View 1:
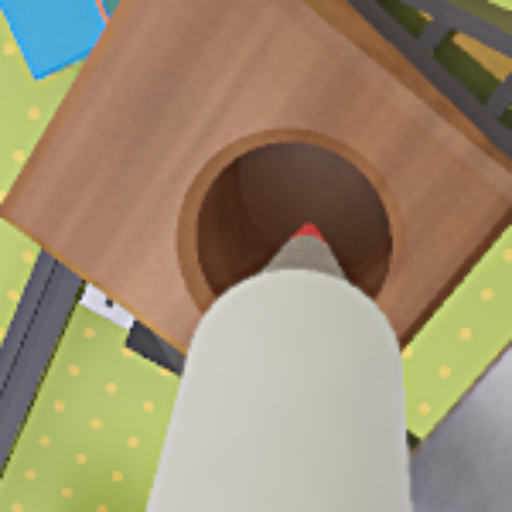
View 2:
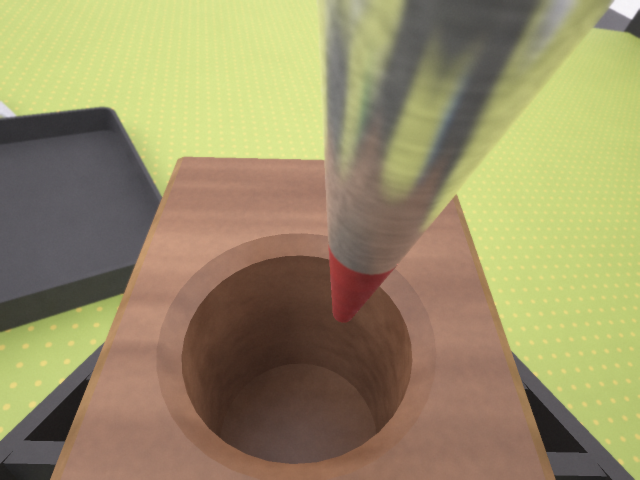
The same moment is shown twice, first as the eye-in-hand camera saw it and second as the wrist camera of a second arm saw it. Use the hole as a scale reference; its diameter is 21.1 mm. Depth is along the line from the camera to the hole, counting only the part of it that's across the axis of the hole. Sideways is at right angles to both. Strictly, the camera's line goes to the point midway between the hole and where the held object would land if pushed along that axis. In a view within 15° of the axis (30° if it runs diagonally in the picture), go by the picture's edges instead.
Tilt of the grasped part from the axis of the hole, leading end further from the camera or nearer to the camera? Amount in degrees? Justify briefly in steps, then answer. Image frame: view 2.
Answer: Leading end at (342, 313)
20 mm back along its center line: (409, 109)
If it were straight, that would be at (370, 90)
The difference has a component of 15.4 px nearer to the camera
At about 10.01 px/mm, that's 15.4 / 10.01 = 1.5 mm
Its back end leans asin(1.5 / 20) = 4° that way, so its leading end points further from the camera
=> further, 4°
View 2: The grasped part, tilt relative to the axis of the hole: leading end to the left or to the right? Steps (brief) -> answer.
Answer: Leading end at (342, 313)
20 mm back along its center line: (409, 109)
If it were straight, that would be at (370, 90)
The difference has a component of 37.7 px to the right
At about 20.29 px/mm, that's 37.7 / 20.29 = 1.9 mm
Its back end leans asin(1.9 / 20) = 5° that way, so its leading end points to the left
=> left
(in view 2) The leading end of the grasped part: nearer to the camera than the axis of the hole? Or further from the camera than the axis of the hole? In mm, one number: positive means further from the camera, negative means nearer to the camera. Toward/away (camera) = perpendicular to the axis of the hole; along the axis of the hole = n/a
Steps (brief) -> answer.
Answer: View 2: leading end at (342, 313), hole at (297, 330)
View 1: leading end at (308, 232), hole at (290, 250)
Let g be the gap along the axis, d the offset away from view 2's camera, and s the offset to the right in view 2
s ≈ 3.8 mm
In view 2 it looks 1.3 mm out along the axis: 0.53 g + 0.85 d - 0.08 s = 1.3
In view 1 it looks 0.9 mm across the axis (right is positive): -0.97 d + 0.23 s = 0.9
Solving: g = 3.1 mm, d = 0.0 mm
=> 0.0
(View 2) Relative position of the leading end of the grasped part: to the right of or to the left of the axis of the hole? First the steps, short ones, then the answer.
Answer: Leading end at (342, 313), hole at (297, 330)
Gap along the axis ≈ 3.1 mm
Pushed straight in, it lands at (340, 333)
Its miss has a component of 42.8 px to the right
Scale that way ≈ 11.12 px/mm
Offset = 42.8 / 11.12 = 3.8 mm
=> right
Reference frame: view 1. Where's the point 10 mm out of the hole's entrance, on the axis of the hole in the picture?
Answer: (274, 283)
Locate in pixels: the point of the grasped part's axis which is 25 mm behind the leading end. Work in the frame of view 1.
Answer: (300, 316)
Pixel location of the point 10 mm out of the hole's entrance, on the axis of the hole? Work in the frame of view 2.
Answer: (296, 256)
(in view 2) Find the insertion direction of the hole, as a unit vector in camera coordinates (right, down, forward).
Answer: [-0.02, 0.70, 0.72]
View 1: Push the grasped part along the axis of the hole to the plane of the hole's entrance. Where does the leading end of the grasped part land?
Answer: (313, 222)
